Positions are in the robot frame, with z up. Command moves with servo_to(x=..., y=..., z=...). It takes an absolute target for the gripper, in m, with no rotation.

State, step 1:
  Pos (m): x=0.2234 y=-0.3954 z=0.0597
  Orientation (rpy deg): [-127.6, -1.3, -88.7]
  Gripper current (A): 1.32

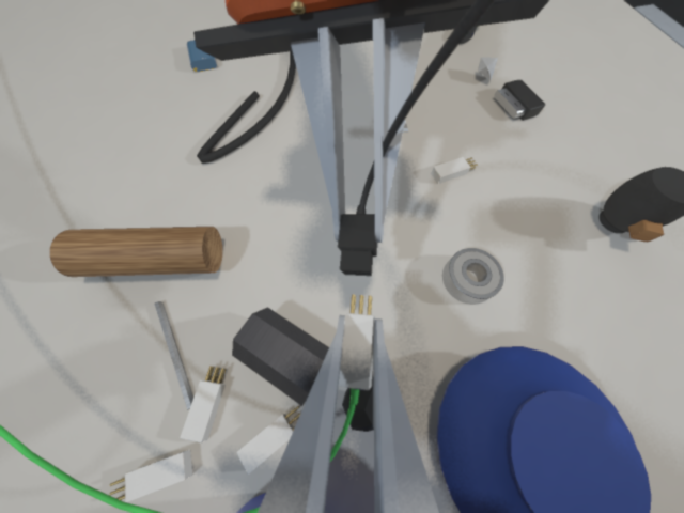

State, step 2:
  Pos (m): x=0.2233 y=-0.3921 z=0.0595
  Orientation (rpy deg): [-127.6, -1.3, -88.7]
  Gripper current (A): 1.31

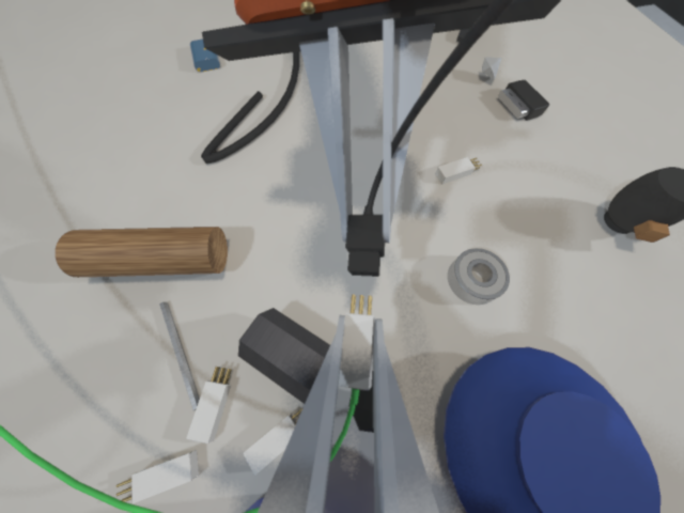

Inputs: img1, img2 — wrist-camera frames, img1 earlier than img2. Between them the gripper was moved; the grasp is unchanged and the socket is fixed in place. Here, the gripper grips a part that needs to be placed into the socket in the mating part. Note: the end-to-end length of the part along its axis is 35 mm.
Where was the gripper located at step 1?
x=0.2234 y=-0.3954 z=0.0597
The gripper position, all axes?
x=0.2233 y=-0.3921 z=0.0595
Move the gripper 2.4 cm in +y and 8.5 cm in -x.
servo_to(x=0.1383, y=-0.3681, z=0.0595)
